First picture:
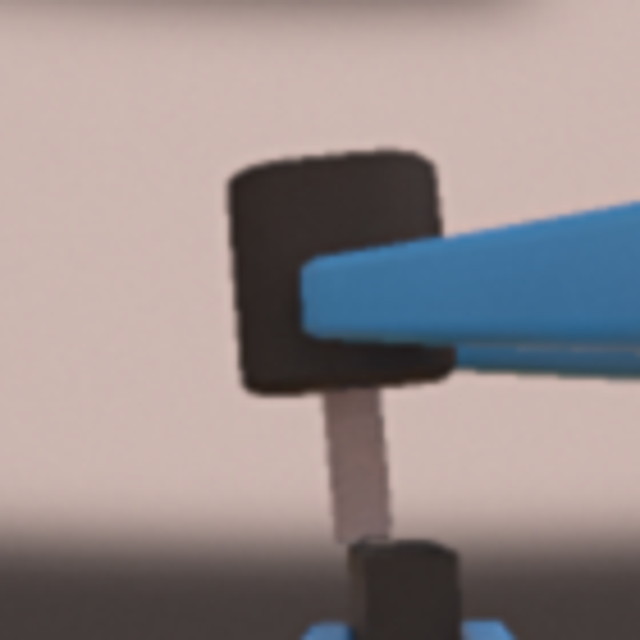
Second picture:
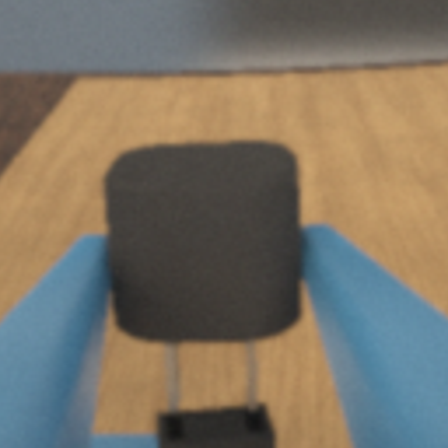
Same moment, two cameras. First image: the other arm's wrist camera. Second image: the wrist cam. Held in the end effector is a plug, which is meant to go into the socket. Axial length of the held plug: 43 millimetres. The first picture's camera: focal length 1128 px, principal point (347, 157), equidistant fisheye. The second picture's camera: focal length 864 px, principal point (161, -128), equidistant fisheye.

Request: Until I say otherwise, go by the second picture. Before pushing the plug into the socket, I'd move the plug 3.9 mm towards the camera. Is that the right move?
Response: Not yet. Tilt the plug's tail end 2° towards the camera, pivoting on its tip. Turn it 9° counterclockwise, as seen from its tail end. Then make that move, and push it straight in.
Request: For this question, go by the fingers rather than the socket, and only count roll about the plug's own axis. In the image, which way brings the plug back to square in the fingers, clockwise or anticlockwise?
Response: anticlockwise
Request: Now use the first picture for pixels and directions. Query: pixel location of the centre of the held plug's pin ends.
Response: (365, 535)
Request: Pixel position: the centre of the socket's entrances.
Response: (399, 546)
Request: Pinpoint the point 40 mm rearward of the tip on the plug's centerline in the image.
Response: (335, 205)
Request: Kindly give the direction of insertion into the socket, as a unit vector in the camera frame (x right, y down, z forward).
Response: [0.05, 0.97, -0.25]
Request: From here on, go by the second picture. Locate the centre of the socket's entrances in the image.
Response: (214, 423)
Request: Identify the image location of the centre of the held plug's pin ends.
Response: (213, 403)
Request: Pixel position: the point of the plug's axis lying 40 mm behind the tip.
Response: (202, 180)
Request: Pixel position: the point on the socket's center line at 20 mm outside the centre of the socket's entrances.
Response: (211, 320)
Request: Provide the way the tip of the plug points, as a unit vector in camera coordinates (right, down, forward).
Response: [0.06, 1.00, -0.07]
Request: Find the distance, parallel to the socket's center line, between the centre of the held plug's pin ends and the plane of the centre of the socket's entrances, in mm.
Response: 1.6 mm
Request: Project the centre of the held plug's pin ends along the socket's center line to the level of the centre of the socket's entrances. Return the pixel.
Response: (213, 410)
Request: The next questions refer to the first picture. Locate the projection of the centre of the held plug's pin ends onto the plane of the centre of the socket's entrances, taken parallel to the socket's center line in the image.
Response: (366, 548)
